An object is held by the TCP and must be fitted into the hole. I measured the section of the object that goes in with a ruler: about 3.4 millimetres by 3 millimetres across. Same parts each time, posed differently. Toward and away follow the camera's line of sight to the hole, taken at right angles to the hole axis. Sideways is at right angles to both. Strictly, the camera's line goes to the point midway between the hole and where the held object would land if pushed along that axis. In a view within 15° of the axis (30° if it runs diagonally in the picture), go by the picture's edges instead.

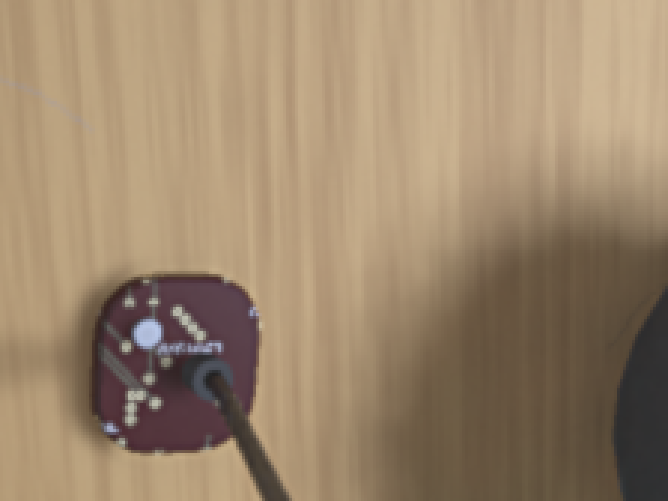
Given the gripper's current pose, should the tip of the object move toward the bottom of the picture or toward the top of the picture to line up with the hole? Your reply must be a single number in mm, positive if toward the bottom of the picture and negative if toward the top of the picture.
2.1
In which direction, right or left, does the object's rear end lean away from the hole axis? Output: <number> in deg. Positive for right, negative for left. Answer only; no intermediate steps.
-15
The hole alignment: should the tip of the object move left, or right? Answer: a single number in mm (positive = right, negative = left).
2.9

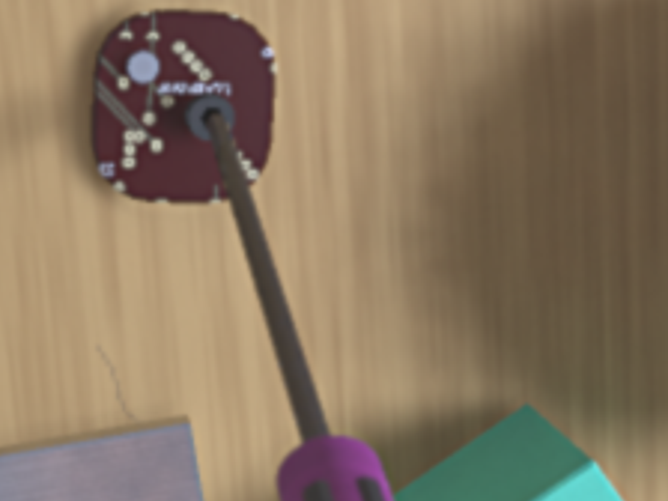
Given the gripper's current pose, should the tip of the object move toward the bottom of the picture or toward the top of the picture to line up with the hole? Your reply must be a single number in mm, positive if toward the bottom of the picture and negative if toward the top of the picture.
0.7
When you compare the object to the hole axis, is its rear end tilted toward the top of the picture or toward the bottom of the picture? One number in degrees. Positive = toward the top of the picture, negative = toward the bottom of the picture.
-20
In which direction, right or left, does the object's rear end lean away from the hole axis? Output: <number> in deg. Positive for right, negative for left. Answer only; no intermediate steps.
1
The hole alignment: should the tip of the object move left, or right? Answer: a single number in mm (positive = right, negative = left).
0.9

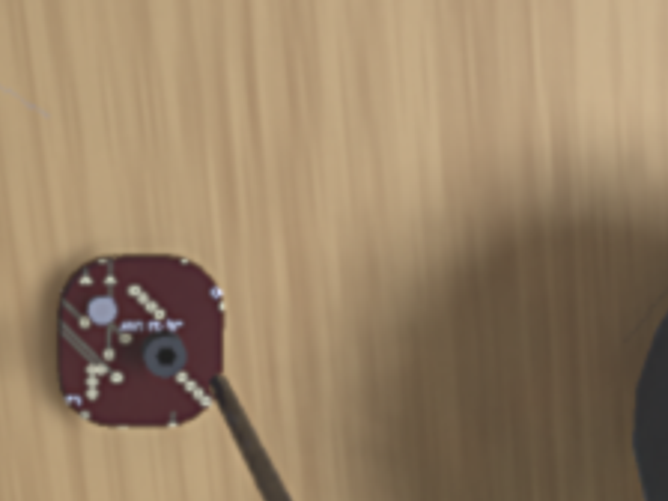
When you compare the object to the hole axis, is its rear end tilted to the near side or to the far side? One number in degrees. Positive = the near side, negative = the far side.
0
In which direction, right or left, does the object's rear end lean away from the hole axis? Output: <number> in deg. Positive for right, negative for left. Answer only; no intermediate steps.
0
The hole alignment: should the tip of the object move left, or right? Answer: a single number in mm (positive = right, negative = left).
-6.0

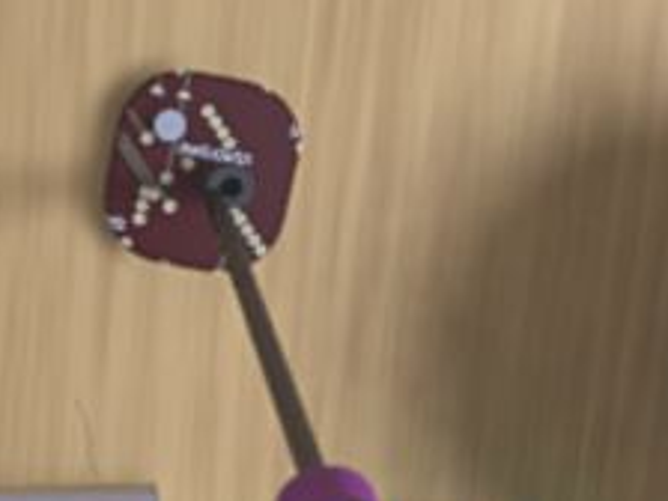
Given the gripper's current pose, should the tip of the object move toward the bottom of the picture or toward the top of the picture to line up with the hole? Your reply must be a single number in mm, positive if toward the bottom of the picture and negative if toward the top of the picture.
-1.1
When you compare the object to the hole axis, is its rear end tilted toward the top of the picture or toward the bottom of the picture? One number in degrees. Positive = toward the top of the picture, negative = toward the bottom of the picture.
-16
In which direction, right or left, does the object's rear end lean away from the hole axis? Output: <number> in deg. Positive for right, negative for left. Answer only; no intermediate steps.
0
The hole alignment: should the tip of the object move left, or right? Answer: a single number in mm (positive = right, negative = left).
3.0

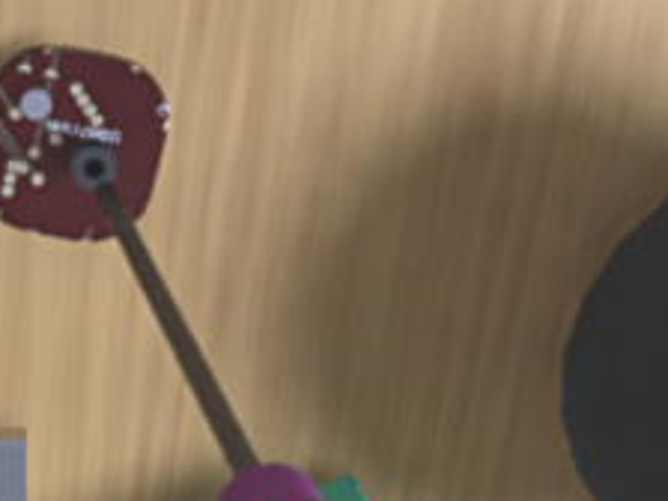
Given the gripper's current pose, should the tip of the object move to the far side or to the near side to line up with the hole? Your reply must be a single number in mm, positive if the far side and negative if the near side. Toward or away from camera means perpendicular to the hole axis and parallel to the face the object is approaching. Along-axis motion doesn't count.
-1.4
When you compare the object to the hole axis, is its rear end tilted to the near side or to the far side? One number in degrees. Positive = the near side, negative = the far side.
-6
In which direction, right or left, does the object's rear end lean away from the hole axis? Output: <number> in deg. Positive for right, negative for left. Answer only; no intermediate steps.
9
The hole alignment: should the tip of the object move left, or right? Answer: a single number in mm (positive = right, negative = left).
-1.3

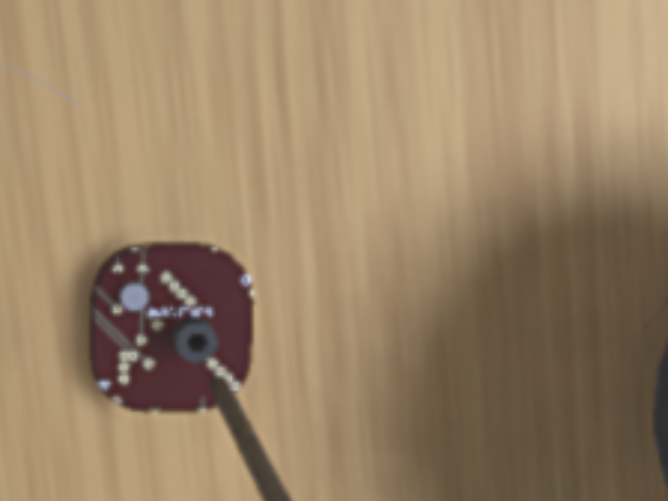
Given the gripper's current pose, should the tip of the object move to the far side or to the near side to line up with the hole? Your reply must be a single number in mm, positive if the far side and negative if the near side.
0.0
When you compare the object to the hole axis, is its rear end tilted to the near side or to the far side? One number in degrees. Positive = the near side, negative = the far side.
0
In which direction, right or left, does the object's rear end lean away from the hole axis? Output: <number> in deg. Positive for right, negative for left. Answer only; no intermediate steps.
0
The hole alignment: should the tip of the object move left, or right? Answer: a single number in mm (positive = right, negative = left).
0.0

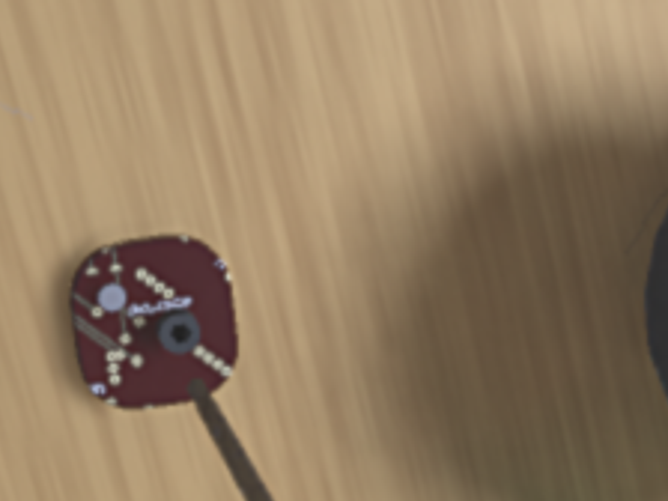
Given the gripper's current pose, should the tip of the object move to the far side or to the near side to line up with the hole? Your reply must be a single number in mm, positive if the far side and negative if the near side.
-1.6
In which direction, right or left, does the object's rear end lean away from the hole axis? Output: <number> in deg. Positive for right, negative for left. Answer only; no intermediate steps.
1
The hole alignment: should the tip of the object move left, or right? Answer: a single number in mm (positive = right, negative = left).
1.7

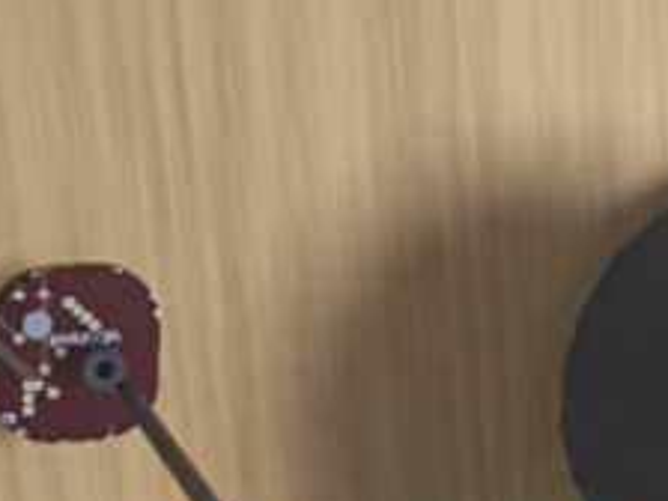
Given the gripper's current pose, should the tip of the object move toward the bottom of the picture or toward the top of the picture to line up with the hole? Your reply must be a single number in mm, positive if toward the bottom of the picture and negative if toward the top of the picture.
0.3
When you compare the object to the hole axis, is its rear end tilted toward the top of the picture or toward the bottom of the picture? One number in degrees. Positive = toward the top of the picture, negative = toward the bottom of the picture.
2
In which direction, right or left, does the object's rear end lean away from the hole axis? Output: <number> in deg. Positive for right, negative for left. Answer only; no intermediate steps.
-1
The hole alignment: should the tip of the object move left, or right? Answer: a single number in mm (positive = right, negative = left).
-0.9
